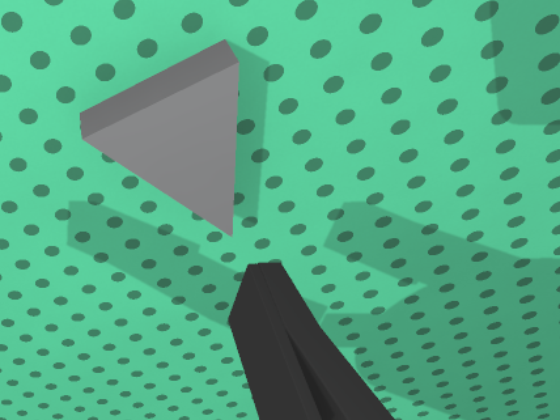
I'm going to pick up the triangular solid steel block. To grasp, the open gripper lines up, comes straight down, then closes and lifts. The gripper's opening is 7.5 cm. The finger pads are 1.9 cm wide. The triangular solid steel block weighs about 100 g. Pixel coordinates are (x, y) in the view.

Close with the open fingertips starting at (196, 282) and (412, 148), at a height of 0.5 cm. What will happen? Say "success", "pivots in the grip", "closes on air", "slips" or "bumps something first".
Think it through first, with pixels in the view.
Way in: clear.
Between the pads: nothing. They close 0.7 cm to the side of it.
Answer: closes on air
